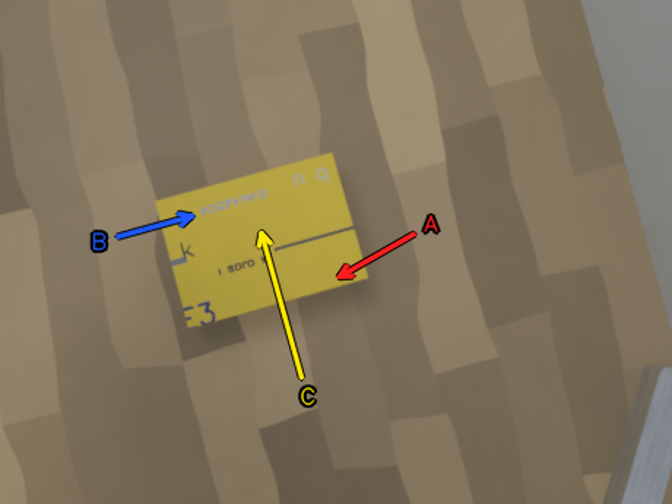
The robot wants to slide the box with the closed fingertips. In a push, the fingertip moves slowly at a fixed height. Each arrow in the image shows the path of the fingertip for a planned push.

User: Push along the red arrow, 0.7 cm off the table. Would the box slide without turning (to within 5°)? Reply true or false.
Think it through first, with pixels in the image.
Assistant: The push goes from [414, 234] to [339, 276].
In the image, it goes mostly left.
The center of mass is at [263, 242].
The push's line passes below the center of mass.
Pushing left, below the center of mass, turns it clockwise.
Answer: false
